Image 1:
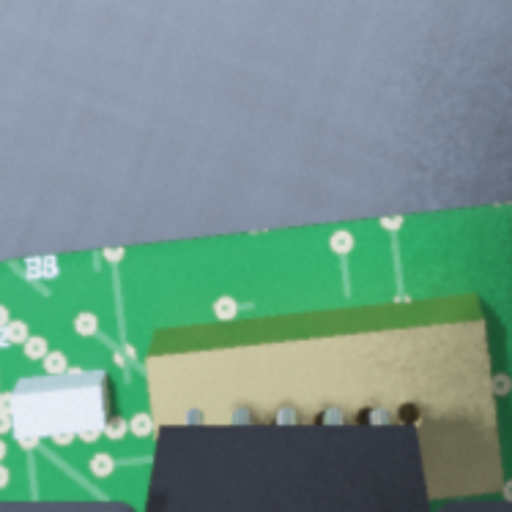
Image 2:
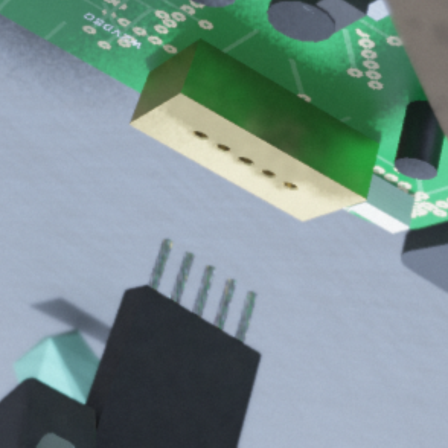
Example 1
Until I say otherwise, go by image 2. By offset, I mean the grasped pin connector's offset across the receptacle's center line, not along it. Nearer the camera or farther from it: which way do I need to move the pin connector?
Nearer the camera.

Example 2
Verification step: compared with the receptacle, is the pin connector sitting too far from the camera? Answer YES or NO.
YES

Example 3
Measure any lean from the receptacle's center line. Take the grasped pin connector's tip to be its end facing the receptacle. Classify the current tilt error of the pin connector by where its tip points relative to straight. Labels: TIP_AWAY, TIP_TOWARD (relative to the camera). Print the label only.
TIP_AWAY

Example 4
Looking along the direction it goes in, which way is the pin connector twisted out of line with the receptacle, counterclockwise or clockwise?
It's twisted 7° clockwise out of line.
